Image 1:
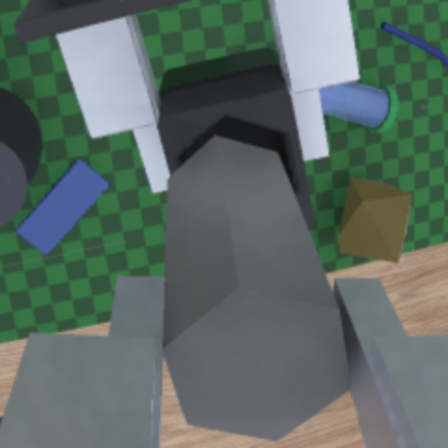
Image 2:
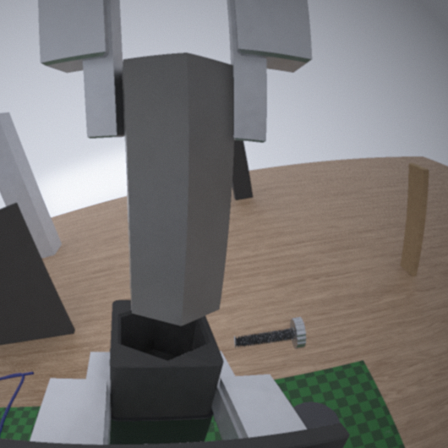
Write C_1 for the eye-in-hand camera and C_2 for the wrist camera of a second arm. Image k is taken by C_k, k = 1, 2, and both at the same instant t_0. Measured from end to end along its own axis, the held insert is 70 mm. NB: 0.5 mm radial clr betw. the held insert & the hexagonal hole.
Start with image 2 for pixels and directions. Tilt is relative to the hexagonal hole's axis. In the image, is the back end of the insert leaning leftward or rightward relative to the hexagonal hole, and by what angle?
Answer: Leftward, 2°
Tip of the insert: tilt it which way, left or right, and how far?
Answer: 2° to the left
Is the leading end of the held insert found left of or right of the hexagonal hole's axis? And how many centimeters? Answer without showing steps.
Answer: Right, 0.27 cm
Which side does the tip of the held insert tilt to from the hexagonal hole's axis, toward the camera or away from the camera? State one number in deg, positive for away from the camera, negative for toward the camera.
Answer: 0
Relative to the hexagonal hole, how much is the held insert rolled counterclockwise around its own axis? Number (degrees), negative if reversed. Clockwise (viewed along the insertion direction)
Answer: 1
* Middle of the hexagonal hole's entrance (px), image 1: (238, 174)
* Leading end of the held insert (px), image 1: (229, 194)
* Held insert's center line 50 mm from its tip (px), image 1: (248, 302)
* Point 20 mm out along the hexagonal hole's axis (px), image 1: (242, 206)
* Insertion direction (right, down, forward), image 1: [0.04, -0.38, 0.92]
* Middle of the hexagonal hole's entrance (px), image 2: (162, 327)
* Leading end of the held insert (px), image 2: (172, 298)
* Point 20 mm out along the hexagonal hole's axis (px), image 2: (166, 274)
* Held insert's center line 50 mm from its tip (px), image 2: (176, 137)
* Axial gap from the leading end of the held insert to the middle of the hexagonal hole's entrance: 1.15 cm
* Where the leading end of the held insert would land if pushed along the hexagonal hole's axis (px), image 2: (169, 327)
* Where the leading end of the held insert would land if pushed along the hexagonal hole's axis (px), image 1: (228, 177)
